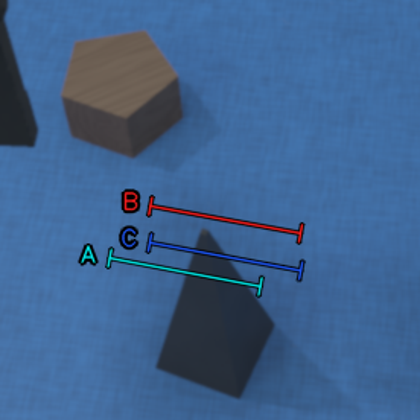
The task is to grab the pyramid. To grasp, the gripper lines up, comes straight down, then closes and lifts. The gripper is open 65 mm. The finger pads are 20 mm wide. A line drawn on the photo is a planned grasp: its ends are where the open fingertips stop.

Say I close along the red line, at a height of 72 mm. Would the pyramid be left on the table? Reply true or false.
true
